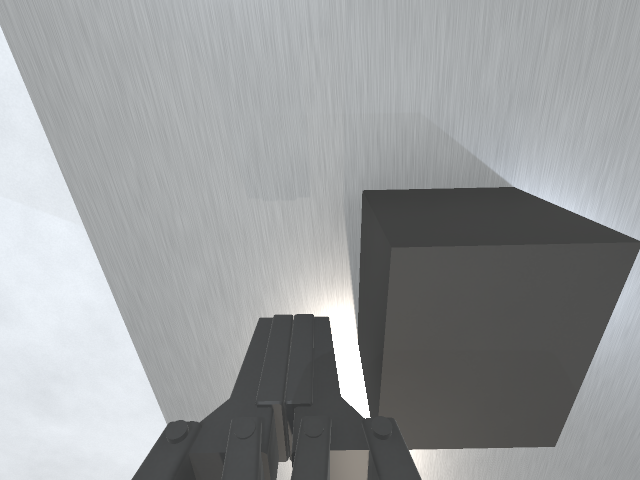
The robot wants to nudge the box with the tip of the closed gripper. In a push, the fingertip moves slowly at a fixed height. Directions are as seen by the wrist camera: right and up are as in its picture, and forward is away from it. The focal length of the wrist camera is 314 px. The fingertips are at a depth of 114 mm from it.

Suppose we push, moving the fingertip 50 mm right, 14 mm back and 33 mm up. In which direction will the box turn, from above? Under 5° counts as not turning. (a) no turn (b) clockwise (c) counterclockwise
b

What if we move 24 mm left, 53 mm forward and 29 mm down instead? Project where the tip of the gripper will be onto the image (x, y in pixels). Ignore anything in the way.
(258, 363)

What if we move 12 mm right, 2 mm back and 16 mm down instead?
(329, 387)

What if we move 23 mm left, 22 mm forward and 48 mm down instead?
(247, 433)

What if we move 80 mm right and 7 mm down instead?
(515, 360)

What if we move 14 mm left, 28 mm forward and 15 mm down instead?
(270, 353)

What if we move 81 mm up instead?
(295, 117)
